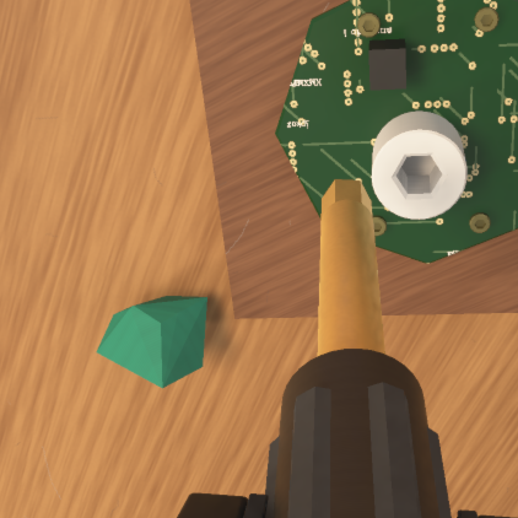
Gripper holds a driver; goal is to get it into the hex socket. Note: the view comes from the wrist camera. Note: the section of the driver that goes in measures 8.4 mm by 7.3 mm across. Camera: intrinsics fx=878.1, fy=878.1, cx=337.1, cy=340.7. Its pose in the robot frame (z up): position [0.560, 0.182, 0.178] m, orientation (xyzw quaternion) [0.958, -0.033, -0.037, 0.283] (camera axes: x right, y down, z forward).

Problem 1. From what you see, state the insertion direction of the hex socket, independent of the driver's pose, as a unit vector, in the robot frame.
[0.00, 0.00, -1.00]
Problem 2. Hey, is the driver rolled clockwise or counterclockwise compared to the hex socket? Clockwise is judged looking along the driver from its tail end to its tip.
Clockwise
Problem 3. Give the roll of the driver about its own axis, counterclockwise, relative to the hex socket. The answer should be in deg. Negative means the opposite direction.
-6
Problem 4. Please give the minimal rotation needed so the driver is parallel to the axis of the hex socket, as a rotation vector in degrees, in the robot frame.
[0, -3, 0]
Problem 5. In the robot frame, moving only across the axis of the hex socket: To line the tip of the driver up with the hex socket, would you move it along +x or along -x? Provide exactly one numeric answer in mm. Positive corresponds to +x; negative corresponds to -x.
12.7
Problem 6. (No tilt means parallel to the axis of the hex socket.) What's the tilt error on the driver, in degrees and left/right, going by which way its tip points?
3° left
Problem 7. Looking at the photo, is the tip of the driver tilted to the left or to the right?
To the left.
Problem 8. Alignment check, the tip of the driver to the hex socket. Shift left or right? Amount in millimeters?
13.1 mm right
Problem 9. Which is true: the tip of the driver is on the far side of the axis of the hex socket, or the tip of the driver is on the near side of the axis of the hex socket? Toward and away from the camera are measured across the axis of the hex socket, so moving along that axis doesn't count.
Near side
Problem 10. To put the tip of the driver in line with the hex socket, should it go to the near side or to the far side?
Far side
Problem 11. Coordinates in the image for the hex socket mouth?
(419, 176)
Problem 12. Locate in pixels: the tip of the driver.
(346, 198)
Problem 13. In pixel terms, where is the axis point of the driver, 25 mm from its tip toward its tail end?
(348, 267)
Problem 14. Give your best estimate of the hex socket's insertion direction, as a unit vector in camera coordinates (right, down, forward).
[0.05, -0.54, 0.84]
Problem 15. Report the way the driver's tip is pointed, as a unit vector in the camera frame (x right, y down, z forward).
[0.00, -0.54, 0.84]
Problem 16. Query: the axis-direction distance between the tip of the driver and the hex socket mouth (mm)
21.7
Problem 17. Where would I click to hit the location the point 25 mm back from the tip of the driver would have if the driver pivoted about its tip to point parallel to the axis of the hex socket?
(338, 268)
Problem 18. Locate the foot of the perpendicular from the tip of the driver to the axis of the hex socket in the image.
(422, 225)
